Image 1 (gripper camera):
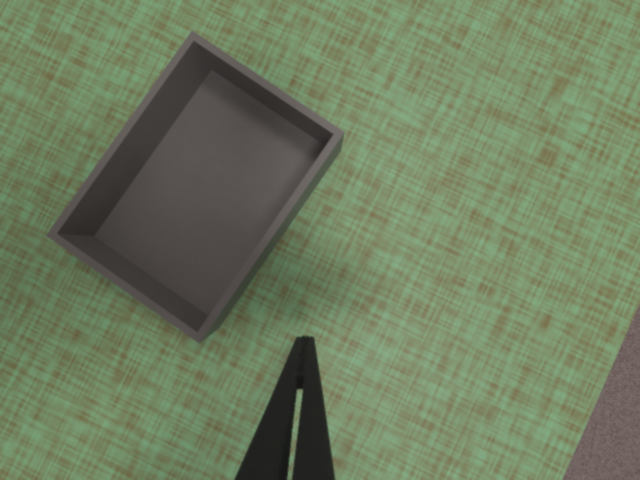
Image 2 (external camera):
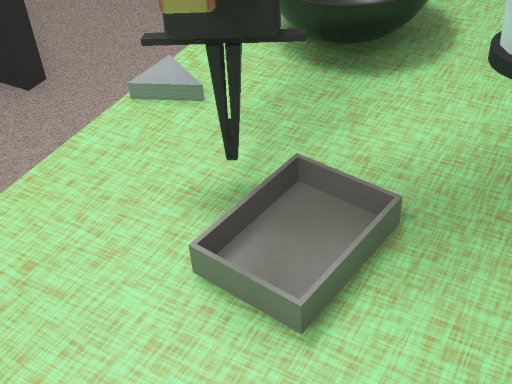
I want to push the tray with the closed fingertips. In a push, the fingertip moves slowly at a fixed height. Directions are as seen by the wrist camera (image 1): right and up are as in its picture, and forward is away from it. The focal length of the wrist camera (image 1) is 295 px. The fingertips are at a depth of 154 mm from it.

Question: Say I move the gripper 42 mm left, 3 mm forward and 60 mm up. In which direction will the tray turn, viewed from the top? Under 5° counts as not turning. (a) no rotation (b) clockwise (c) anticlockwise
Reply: a

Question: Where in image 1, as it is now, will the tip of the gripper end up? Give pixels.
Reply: (226, 225)

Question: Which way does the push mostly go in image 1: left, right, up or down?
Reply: up

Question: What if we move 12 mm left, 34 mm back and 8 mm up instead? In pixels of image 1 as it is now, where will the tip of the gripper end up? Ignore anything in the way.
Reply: (271, 348)

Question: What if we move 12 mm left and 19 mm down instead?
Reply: (281, 378)

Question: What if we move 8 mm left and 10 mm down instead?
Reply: (290, 359)

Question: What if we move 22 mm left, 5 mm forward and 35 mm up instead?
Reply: (264, 272)

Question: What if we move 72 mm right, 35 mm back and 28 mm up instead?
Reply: (479, 300)
